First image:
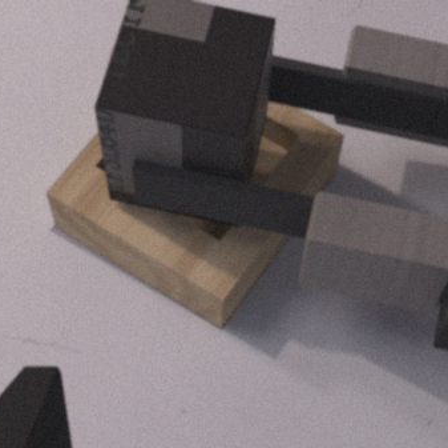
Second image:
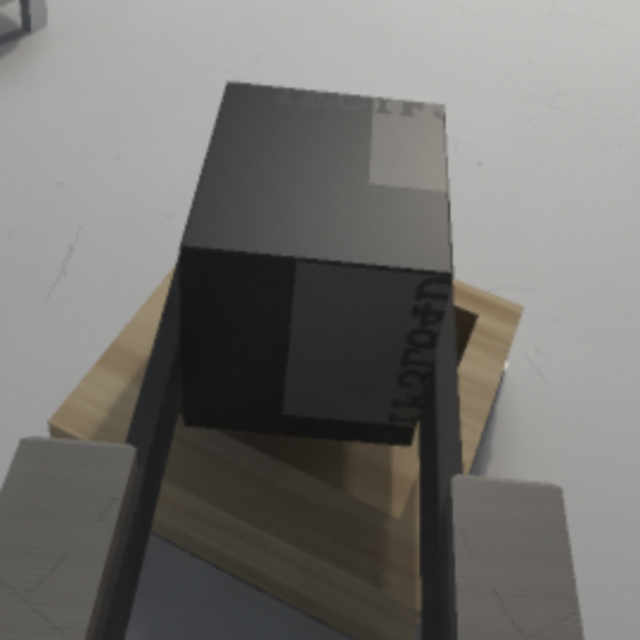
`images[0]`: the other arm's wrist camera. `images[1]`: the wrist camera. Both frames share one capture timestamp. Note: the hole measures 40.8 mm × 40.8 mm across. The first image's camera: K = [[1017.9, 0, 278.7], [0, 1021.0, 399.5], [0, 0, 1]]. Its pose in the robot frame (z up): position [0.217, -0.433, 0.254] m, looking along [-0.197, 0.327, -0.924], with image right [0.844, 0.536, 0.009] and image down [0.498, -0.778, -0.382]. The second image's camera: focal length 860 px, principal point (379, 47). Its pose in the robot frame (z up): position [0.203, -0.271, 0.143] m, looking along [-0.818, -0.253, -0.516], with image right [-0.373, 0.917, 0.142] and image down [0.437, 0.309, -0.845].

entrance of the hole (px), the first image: (199, 150)
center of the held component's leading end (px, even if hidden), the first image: (189, 159)
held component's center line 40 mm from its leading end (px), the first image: (187, 63)
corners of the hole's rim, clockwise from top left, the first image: (179, 65), (300, 135), (220, 241), (95, 166)
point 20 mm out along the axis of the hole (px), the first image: (198, 105)
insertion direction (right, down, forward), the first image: [-0.07, 0.35, 0.94]
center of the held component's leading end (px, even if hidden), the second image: (308, 340)
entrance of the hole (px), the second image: (332, 356)
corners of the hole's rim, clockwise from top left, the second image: (282, 235), (479, 314), (399, 519), (163, 405)
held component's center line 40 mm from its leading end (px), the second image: (327, 171)
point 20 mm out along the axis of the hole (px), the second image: (343, 280)
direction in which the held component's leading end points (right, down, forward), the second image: [-0.12, 0.81, 0.57]
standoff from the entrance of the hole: 1.6 mm
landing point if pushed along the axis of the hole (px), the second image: (308, 346)
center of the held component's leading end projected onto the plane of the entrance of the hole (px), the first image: (190, 162)

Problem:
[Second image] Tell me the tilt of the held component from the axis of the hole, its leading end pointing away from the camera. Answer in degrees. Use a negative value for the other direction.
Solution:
0

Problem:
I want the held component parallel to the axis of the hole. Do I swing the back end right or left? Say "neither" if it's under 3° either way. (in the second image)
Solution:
neither

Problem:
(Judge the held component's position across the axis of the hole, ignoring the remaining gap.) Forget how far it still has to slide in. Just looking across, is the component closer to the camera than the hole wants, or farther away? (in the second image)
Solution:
farther away

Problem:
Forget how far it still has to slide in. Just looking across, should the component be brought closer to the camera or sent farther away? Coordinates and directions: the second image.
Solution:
closer

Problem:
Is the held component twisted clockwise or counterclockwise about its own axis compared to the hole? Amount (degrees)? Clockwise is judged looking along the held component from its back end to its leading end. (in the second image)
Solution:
counterclockwise, 21°

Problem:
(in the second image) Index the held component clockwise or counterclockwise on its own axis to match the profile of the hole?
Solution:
clockwise

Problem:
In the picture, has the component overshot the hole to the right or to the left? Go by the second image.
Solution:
It has overshot to the left.

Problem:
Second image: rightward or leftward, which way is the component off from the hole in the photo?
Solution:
leftward
